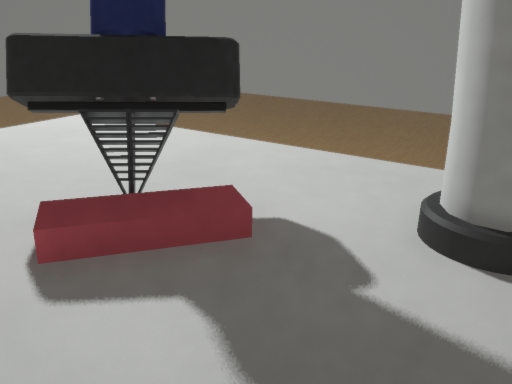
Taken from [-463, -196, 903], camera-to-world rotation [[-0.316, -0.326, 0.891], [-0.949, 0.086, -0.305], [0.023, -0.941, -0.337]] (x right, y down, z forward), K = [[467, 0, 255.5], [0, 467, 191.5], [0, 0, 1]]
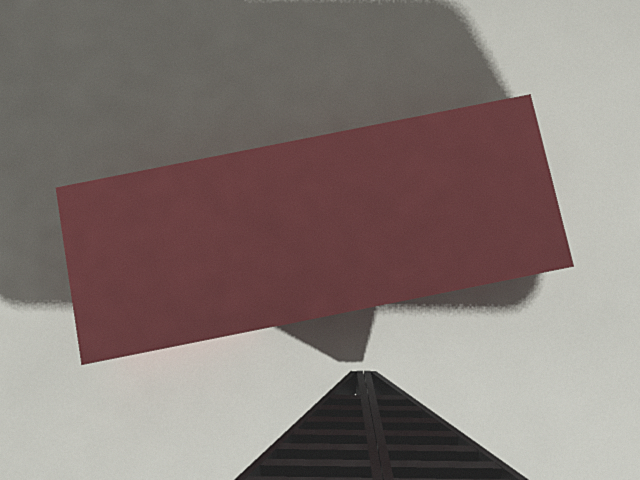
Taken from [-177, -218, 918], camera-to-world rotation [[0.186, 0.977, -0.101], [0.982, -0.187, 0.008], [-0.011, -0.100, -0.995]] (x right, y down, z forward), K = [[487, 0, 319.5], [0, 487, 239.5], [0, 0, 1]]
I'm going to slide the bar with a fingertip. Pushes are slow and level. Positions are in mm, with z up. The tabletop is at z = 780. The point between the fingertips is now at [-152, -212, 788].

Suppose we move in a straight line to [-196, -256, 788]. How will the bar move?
It slides, and turns clockwise by about 25° (seen from above).
